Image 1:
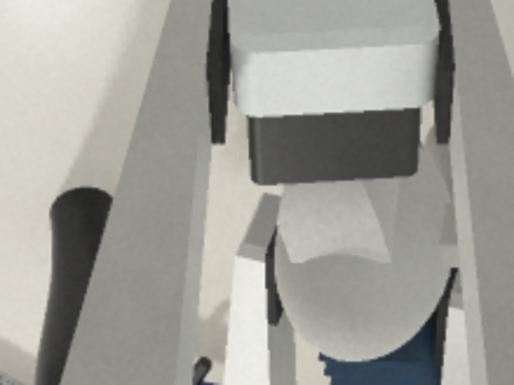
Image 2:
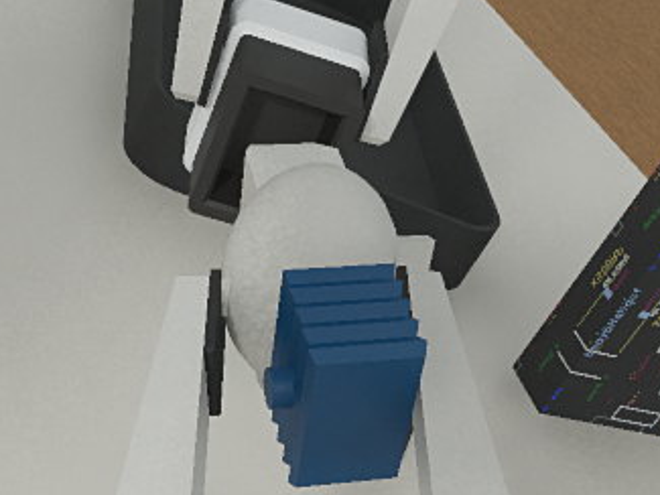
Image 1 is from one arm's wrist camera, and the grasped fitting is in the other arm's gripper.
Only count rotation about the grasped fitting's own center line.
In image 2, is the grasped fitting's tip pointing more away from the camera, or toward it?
away

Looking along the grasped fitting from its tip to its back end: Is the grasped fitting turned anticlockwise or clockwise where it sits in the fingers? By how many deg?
anticlockwise, 7°

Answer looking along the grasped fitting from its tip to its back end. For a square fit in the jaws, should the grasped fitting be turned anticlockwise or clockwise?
clockwise
